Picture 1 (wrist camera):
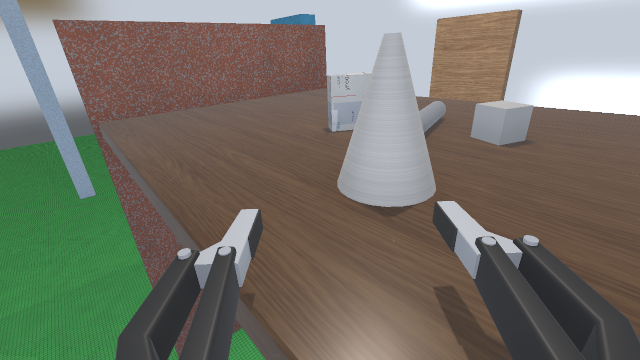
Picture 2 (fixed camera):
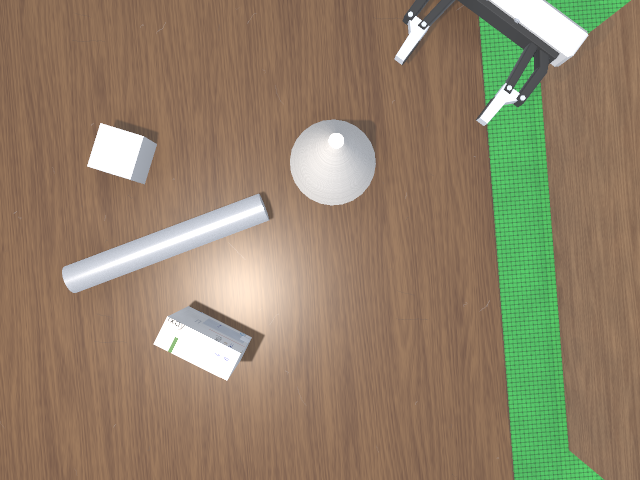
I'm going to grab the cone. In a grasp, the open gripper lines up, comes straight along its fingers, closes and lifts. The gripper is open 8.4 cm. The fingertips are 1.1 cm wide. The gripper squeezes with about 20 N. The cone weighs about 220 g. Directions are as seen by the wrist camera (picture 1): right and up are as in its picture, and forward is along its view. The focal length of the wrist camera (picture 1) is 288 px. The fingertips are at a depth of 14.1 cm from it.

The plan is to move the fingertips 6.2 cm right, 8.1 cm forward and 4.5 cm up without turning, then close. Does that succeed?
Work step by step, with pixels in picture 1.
Open fingertips: (363, 146) and (472, 141)
Their height above the table: 3.9 cm
Way in: a finger hits the cone at (364, 156).
Answer: No.

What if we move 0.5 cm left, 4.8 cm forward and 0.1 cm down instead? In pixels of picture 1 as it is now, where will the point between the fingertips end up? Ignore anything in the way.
(333, 208)
